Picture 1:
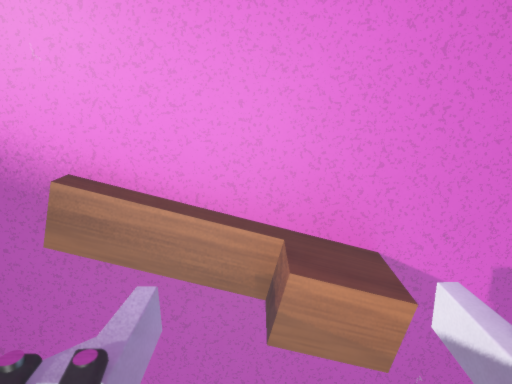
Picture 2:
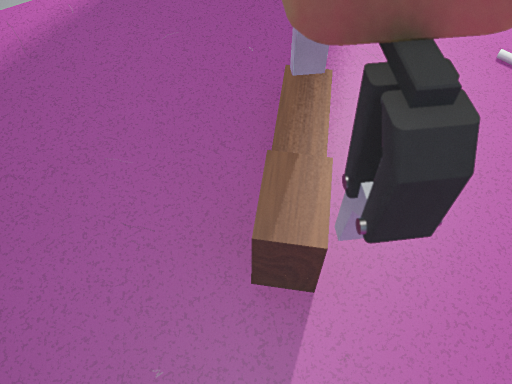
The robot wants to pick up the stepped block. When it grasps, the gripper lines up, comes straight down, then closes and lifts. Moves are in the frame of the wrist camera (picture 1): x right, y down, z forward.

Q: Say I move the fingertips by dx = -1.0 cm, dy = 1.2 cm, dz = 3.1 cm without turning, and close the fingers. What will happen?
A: A finger hits the stepped block on the way in.

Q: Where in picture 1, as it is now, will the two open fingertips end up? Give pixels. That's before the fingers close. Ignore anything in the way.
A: (156, 313) and (367, 310)
